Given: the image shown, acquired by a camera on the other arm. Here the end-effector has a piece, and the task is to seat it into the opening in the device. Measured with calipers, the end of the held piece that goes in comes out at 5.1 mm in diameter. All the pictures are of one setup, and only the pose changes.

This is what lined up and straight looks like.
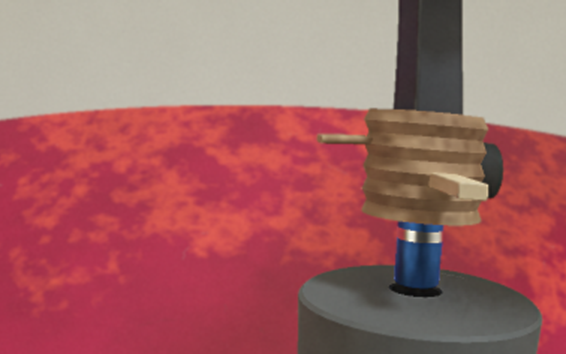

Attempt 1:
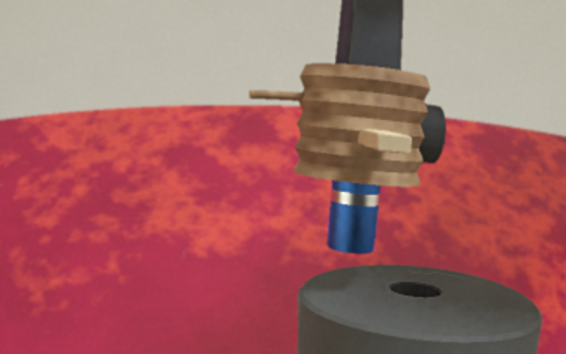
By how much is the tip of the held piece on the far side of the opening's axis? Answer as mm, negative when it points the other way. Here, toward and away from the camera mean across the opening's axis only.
-3.1
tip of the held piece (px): [350, 248]

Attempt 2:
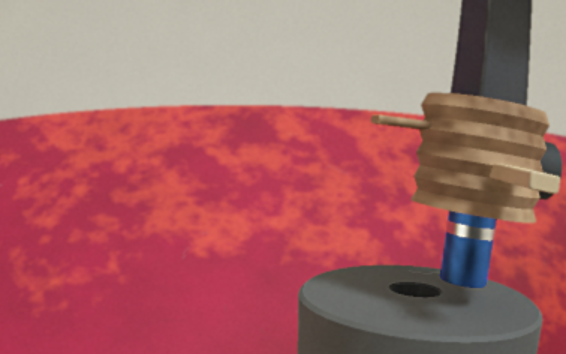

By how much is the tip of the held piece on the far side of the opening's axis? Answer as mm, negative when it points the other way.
-3.5
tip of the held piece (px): [462, 281]

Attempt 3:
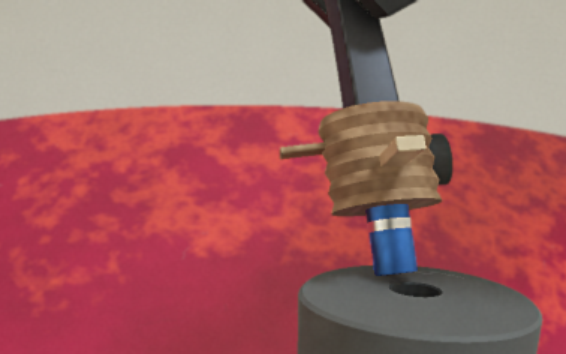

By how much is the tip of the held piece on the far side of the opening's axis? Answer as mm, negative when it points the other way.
2.7
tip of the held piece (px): [396, 273]

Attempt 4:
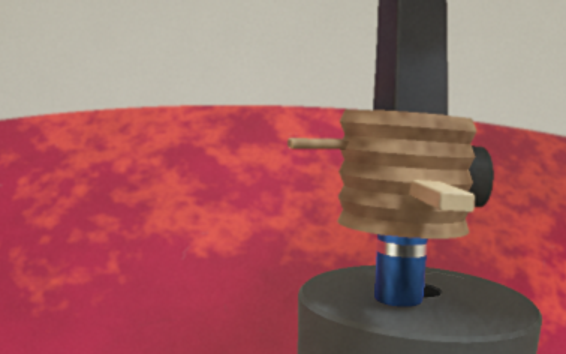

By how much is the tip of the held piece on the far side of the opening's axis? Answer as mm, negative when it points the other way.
-6.7
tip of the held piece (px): [398, 299]

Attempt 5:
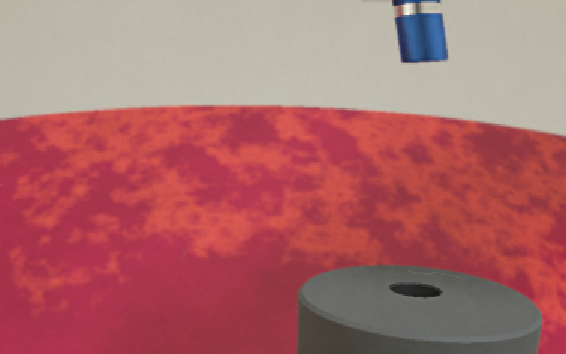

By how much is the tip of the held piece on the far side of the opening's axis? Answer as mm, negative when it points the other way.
1.4
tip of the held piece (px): [424, 61]

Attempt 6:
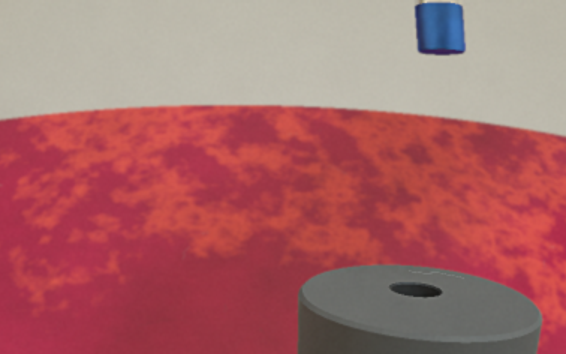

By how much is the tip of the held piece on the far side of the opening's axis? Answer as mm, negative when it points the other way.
0.7
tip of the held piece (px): [441, 52]

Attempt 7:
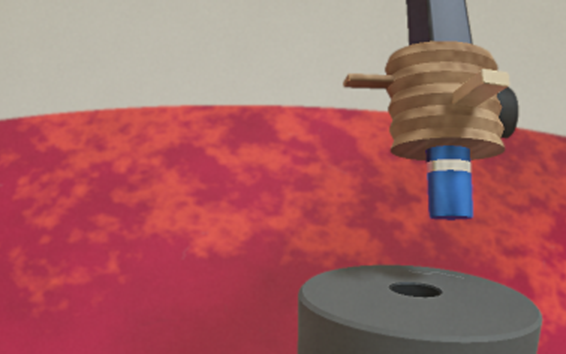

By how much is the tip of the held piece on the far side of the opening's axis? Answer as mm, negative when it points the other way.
2.7
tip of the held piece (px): [451, 217]
